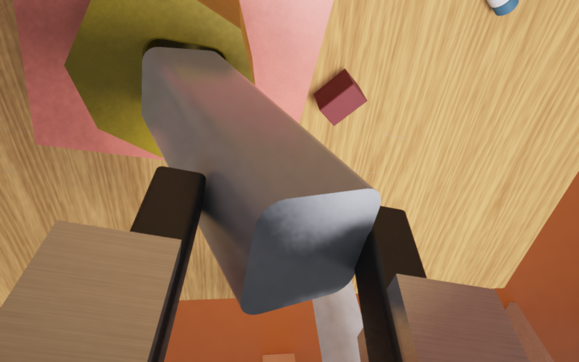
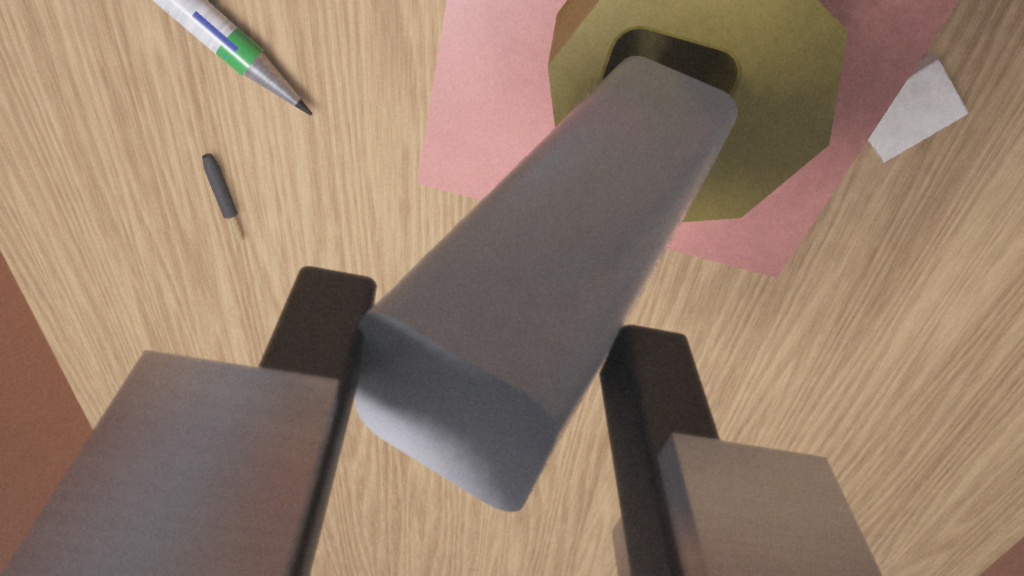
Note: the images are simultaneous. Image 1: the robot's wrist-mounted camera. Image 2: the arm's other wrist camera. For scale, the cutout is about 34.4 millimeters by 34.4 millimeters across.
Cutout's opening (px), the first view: (184, 82)
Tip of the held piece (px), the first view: (182, 88)
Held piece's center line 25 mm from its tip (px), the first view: (201, 112)
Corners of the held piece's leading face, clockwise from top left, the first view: (142, 45), (224, 51), (215, 123), (141, 125)
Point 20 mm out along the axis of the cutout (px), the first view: (180, 102)
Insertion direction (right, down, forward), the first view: [-0.11, -0.61, 0.79]
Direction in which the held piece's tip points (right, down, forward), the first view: [-0.47, -0.52, 0.72]
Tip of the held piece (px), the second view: (659, 130)
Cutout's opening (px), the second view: (659, 102)
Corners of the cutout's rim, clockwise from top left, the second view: (621, 23), (747, 59), (693, 171), (581, 141)
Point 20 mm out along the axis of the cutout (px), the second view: (665, 134)
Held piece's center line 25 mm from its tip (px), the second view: (627, 173)
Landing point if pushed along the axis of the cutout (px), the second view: (656, 111)
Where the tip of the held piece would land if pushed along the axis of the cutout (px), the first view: (185, 76)
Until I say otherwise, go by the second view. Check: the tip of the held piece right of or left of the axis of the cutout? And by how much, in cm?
0.14 cm left
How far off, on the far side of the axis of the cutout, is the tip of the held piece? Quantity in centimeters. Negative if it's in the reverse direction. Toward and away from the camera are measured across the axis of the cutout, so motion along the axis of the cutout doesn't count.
0.23
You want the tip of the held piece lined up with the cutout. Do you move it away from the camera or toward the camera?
Toward
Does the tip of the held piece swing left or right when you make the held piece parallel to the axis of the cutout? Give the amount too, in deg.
21° left
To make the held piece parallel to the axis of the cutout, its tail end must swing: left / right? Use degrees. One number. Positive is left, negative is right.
-21
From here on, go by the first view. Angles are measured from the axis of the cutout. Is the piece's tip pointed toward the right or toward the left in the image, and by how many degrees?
Toward the left, 19°
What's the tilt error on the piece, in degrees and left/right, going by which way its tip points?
19° left
